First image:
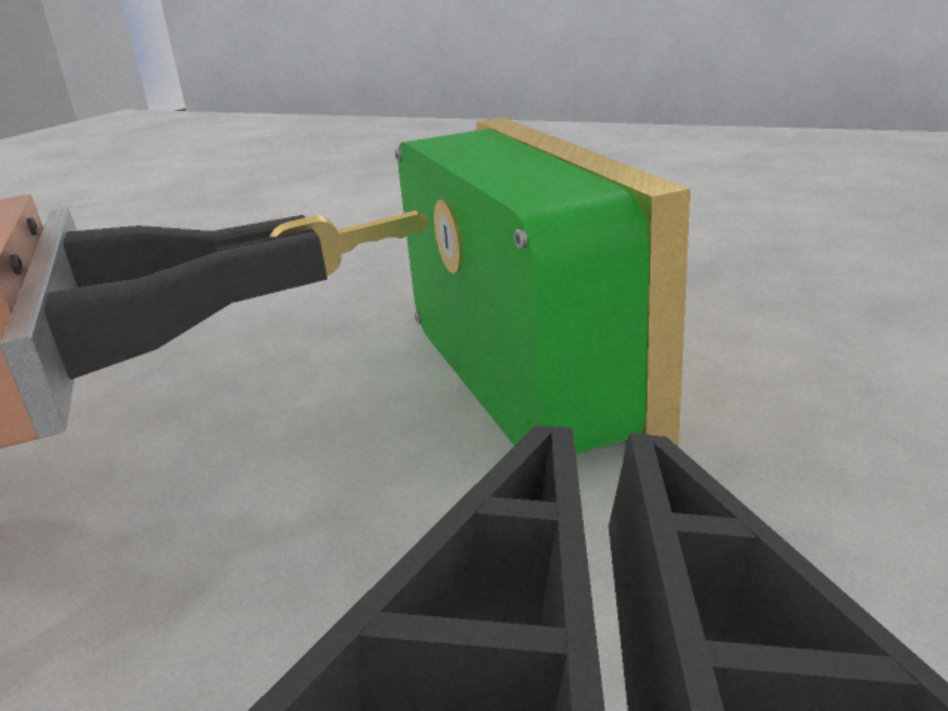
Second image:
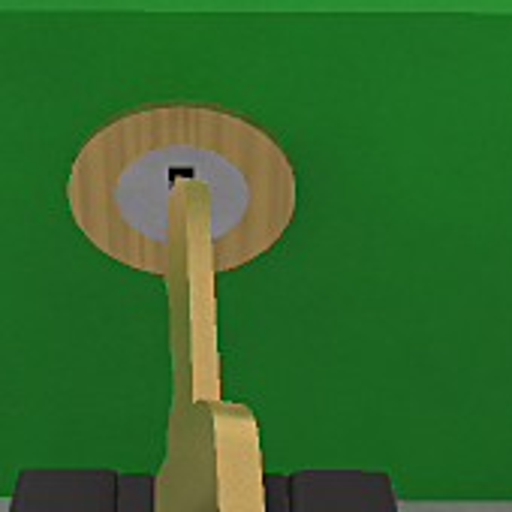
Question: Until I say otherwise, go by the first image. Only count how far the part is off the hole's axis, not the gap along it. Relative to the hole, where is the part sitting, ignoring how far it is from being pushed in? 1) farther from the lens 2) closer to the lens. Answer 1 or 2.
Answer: 2
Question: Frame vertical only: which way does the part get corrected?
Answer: Toward the bottom
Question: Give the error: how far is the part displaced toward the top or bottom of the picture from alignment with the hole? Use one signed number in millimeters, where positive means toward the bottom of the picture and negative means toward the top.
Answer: -6.0 mm
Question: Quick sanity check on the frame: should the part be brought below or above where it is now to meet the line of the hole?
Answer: Below
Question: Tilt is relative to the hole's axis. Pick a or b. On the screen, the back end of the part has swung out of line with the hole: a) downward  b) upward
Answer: a
